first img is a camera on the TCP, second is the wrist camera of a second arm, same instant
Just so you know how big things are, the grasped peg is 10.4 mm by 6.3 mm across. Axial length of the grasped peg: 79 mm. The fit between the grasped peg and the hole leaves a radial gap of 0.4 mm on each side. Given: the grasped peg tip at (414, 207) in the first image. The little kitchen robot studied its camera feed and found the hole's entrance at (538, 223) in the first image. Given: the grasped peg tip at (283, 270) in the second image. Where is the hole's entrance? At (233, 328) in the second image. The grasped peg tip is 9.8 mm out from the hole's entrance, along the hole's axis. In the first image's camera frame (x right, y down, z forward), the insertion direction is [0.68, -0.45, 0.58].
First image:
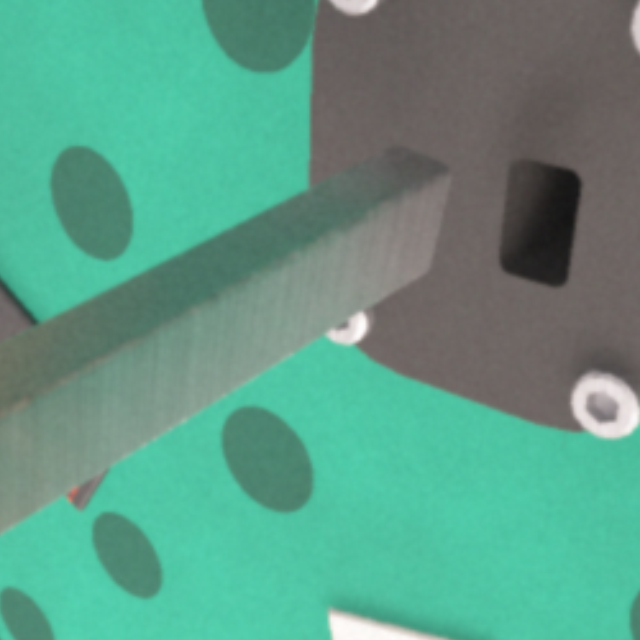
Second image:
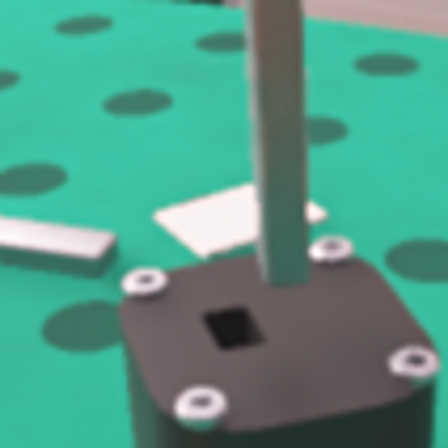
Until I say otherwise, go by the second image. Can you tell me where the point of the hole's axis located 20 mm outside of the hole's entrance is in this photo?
(225, 203)
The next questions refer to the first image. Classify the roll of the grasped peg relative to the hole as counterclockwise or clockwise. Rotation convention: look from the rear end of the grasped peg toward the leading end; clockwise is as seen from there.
Clockwise
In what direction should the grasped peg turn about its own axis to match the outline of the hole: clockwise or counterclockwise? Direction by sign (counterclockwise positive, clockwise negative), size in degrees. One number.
9
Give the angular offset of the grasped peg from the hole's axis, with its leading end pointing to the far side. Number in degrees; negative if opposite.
0
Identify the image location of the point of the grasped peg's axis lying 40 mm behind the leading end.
(86, 390)
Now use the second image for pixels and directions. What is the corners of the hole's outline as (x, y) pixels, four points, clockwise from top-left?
(199, 313), (245, 304), (268, 343), (219, 352)
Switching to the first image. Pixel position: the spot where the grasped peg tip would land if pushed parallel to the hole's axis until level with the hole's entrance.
(474, 173)
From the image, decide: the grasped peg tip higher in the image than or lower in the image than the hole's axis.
Higher
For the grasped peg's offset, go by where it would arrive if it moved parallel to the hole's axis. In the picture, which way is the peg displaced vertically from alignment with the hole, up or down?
Up
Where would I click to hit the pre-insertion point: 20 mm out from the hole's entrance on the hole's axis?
(412, 304)
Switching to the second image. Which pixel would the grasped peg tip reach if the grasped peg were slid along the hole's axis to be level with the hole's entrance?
(285, 330)
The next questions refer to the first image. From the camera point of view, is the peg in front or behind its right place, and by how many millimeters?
Behind, 3.2 mm
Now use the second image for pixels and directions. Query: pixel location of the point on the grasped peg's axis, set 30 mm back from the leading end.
(275, 67)
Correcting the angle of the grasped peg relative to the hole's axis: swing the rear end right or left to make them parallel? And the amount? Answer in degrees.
0 deg
